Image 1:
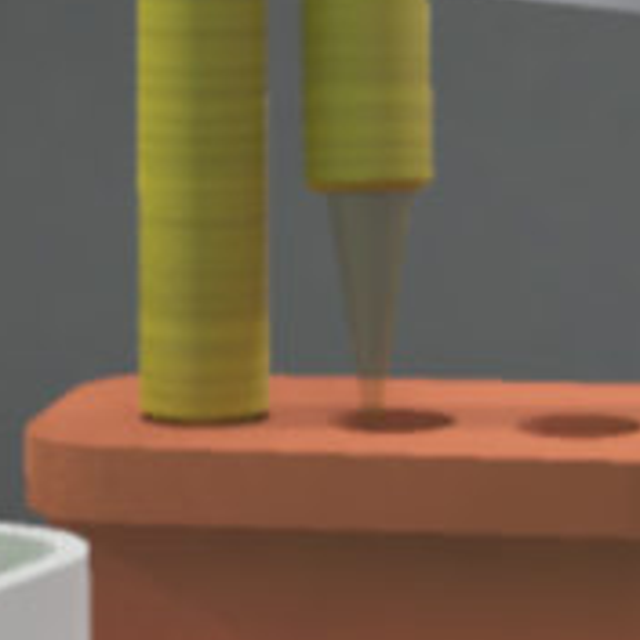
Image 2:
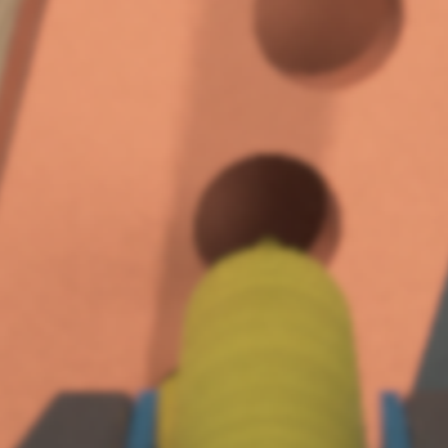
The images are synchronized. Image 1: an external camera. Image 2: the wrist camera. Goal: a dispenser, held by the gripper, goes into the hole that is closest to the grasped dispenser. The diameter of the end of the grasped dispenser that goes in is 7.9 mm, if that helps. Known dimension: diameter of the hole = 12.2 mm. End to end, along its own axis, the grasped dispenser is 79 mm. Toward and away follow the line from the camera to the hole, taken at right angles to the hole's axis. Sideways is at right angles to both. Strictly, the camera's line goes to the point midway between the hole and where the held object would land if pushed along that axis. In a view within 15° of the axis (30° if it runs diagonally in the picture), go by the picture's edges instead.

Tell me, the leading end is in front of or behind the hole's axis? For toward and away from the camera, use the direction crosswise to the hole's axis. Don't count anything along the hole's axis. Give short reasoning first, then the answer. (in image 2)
Image 2: leading end at (268, 248), hole at (268, 226)
Image 1: leading end at (372, 418), hole at (391, 421)
Let g be the gap along the axis, d the offset away from image 2's camera, and s the offset to the right in image 2
s ≈ -0.9 mm
In image 2 it looks 1.5 mm out along the axis: 0.29 g + 0.96 d + 0.01 s = 1.5
In image 1 it looks 0.2 mm out along the axis: 0.98 g - 0.11 d - 0.15 s = 0.2
Solving: g = 0.2 mm, d = 1.5 mm
So: Behind

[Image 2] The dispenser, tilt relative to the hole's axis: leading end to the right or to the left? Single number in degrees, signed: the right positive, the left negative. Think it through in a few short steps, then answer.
Leading end at (268, 248)
30 mm back along its center line: (268, 366)
If it were straight, that would be at (338, 363)
The difference has a component of 60.5 px to the left
At about 15.03 px/mm, that's 60.5 / 15.03 = 4.0 mm
Its tail end leans asin(4.0 / 30) = 8° that way, so its leading end points to the right
So: 8
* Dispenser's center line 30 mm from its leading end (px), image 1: (365, 96)
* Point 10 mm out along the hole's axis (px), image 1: (391, 314)
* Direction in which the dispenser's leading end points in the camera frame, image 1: [0.02, 1.00, -0.05]
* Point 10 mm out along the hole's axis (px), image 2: (288, 259)
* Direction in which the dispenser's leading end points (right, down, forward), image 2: [0.00, -0.29, 0.96]
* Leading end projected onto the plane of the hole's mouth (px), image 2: (268, 247)
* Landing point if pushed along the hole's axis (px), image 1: (372, 421)
